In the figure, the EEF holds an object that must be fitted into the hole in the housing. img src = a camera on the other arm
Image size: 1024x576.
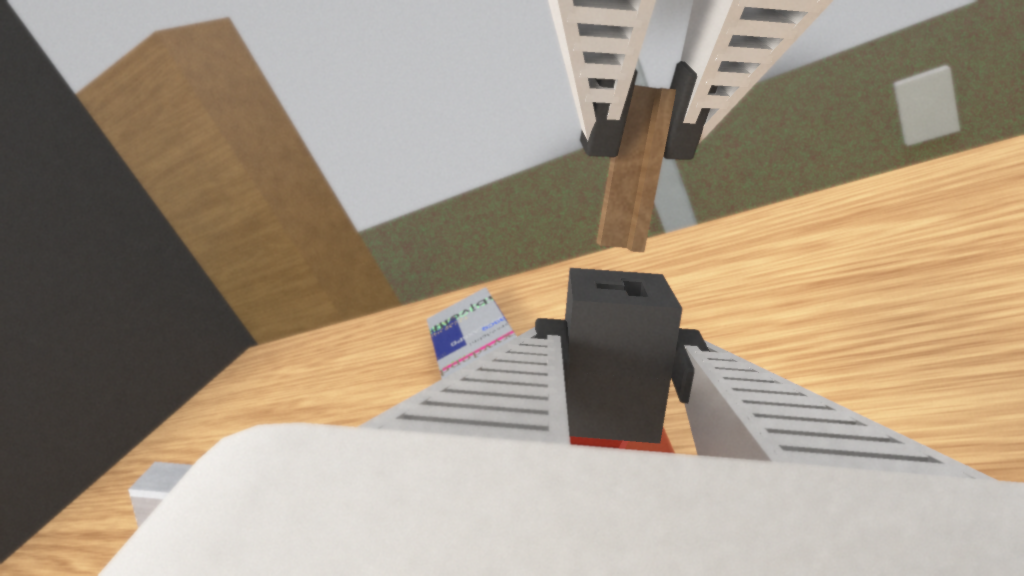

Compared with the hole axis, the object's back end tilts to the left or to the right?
Right
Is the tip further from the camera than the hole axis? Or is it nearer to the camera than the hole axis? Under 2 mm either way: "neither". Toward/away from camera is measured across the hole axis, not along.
Further
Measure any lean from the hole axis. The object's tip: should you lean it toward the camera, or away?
away
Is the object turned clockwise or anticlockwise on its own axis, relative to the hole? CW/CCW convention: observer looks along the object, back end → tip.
Anticlockwise
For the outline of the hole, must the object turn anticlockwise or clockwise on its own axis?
Clockwise
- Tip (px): (617, 245)
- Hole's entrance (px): (621, 286)
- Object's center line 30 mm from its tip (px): (642, 110)
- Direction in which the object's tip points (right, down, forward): [-0.12, 0.95, 0.30]
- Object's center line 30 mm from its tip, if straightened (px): (634, 110)
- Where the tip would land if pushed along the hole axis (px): (614, 271)
